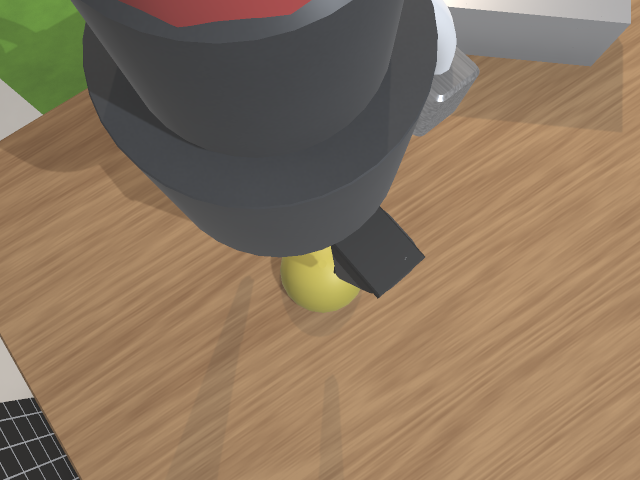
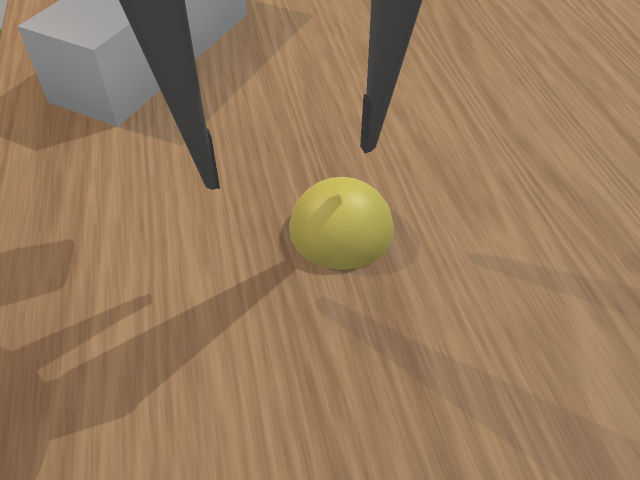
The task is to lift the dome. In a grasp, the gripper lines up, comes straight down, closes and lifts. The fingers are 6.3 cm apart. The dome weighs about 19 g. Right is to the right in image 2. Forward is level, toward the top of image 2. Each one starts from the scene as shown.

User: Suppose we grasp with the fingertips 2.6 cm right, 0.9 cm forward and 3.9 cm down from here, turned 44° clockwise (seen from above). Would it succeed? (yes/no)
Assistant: yes

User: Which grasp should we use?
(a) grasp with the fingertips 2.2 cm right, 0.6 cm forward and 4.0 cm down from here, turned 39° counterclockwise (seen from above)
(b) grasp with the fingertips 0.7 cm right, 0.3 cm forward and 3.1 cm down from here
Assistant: (a)

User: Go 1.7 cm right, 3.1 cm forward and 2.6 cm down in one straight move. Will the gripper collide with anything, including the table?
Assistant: No
